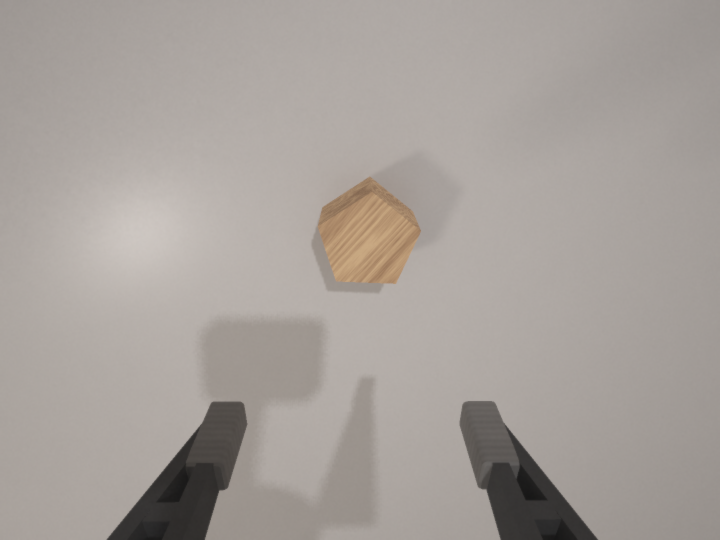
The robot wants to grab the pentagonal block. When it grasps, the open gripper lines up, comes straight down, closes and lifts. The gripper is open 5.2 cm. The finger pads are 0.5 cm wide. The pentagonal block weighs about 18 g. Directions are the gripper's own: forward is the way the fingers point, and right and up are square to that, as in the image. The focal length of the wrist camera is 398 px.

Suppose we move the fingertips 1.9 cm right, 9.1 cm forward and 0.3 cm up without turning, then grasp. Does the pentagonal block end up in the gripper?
No
